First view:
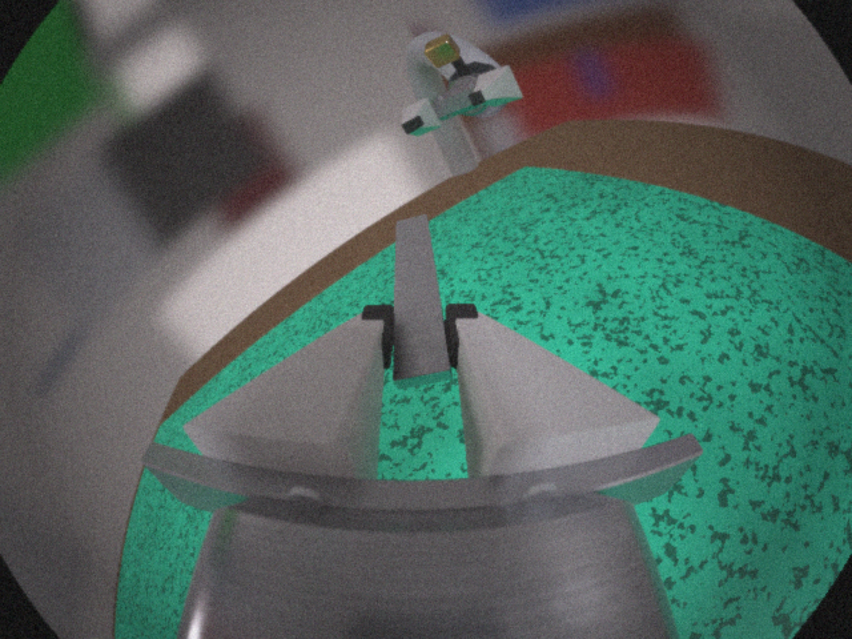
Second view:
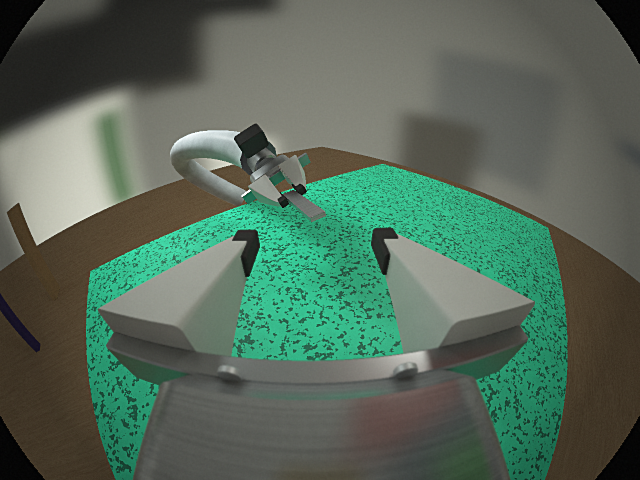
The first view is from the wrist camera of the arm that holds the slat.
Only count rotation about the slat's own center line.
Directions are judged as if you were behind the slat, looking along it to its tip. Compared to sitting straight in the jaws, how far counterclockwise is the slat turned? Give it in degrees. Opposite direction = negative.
14
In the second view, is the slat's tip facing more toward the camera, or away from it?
toward
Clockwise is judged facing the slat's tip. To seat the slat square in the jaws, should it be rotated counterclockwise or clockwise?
counterclockwise
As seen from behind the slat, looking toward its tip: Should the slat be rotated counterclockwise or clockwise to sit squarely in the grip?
clockwise
